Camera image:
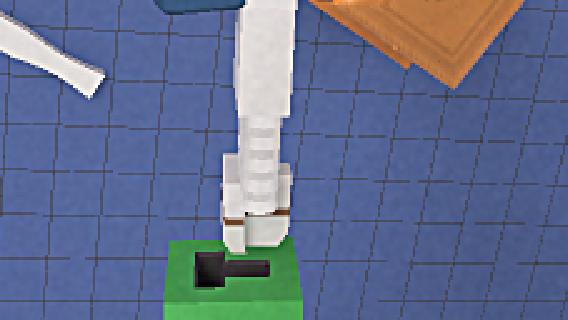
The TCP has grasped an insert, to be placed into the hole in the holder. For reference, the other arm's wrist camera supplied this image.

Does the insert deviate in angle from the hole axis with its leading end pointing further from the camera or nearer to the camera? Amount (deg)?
Further, 4°
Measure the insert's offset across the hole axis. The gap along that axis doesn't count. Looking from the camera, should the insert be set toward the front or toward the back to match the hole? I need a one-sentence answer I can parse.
It should be set toward the front.
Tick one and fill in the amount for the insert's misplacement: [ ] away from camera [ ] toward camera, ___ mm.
Away from camera, 1.3 mm
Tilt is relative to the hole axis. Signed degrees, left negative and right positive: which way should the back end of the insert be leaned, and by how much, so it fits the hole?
-3°
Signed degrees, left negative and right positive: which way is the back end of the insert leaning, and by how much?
+3°
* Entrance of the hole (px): (232, 269)
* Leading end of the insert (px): (253, 241)
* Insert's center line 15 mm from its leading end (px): (259, 121)
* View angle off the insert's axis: 59°
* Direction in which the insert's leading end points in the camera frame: [-0.03, 0.93, 0.36]
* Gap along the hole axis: 2.8 mm
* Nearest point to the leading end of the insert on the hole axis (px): (231, 246)
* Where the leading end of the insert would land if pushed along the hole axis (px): (254, 263)
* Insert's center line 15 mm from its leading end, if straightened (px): (251, 117)
